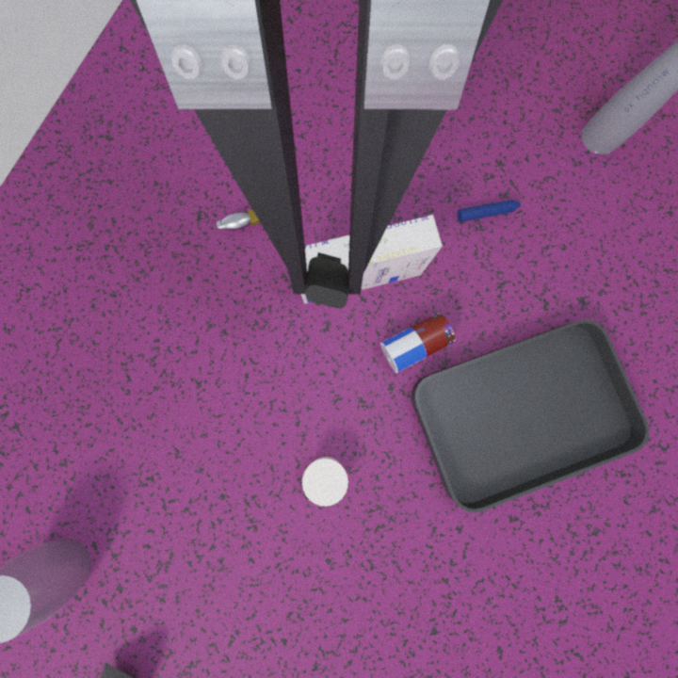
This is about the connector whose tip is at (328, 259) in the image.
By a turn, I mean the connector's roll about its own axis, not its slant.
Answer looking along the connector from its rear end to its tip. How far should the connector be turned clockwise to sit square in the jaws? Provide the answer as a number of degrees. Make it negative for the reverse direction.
-16

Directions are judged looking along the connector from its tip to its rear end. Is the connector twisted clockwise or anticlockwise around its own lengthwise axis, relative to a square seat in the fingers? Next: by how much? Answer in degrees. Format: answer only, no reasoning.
16° anticlockwise

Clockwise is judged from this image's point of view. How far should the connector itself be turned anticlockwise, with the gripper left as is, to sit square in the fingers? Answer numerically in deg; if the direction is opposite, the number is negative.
+16
